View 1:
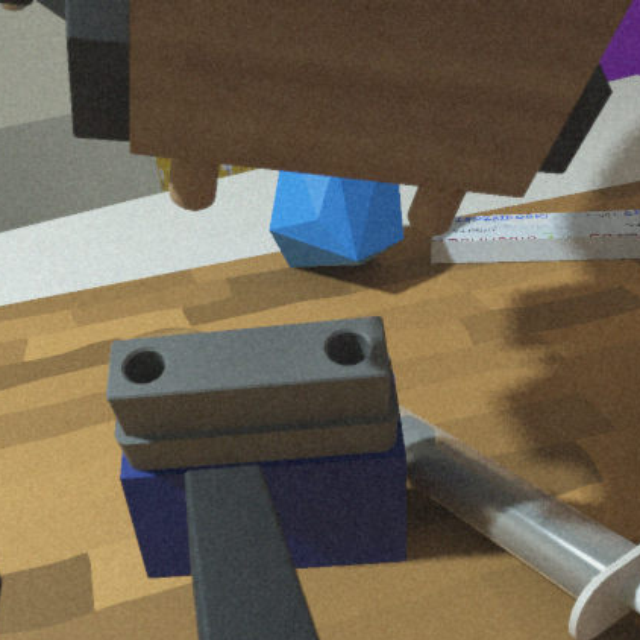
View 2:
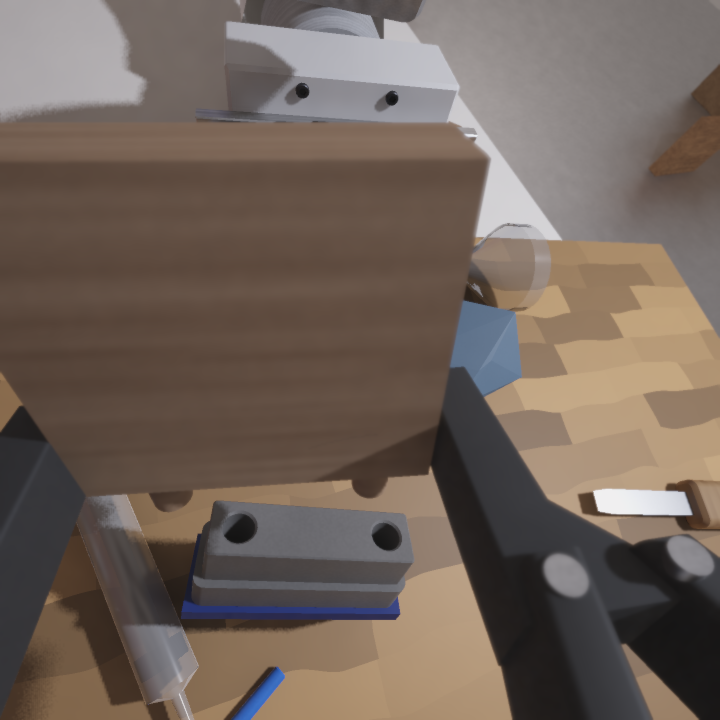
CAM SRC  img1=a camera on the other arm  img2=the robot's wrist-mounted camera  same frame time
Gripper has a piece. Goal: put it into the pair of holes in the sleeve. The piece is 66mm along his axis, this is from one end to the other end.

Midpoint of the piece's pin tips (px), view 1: [312, 210]
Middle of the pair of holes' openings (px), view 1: [245, 356]
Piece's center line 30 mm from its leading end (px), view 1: [359, 30]
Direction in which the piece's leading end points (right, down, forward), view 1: [-0.15, 0.53, 0.84]
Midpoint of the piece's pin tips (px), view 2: [273, 490]
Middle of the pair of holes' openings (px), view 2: [315, 531]
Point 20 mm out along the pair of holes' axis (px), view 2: [333, 487]
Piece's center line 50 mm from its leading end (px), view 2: [231, 271]
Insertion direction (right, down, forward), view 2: [-0.27, 0.75, 0.60]
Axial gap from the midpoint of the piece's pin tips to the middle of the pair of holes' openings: 0.028 m
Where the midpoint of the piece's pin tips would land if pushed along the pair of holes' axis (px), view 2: [256, 555]
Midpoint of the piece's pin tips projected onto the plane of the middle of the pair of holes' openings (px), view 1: [319, 320]
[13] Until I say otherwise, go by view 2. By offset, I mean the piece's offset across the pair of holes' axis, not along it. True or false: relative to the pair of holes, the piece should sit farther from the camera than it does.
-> True
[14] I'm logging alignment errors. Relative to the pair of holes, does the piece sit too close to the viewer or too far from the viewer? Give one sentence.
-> It sits too close to the viewer.
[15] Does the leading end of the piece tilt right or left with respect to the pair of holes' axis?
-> Right
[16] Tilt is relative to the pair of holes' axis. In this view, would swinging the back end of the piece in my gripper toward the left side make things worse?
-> Yes
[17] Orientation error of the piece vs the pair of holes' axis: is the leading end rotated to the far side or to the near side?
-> Far side
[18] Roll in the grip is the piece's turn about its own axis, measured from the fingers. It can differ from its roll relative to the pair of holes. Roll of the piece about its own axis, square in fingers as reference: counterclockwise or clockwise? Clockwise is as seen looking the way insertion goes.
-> Clockwise
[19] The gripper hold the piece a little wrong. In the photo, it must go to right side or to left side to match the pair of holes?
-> Right side
